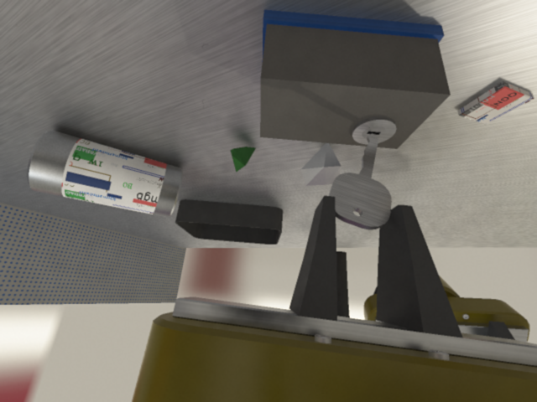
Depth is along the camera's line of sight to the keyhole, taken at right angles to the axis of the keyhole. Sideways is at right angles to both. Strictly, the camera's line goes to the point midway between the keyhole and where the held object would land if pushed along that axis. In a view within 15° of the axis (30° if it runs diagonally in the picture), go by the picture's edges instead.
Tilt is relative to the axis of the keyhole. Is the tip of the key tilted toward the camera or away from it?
away

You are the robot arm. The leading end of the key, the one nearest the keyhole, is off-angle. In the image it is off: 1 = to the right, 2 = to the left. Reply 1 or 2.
1

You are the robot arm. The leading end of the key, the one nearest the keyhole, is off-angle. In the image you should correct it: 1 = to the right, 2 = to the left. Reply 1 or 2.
2

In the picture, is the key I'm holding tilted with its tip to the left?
No
